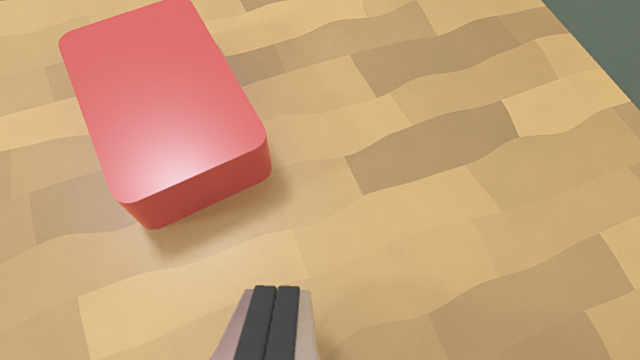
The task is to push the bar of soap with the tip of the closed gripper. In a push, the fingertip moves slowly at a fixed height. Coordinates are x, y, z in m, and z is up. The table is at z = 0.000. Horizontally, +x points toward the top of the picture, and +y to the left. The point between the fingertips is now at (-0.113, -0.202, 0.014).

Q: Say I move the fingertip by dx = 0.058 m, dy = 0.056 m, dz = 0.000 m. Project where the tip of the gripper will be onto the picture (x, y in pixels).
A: (128, 153)

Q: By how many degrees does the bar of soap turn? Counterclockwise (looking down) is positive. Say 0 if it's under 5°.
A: -27

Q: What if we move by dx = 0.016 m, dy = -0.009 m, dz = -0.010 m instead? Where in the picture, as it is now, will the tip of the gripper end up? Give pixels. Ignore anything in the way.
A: (307, 280)

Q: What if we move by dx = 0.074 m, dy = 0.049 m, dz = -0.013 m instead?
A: (166, 136)

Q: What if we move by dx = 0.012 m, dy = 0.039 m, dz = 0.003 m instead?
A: (149, 282)

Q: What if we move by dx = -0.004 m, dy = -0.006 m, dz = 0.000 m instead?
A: (297, 339)
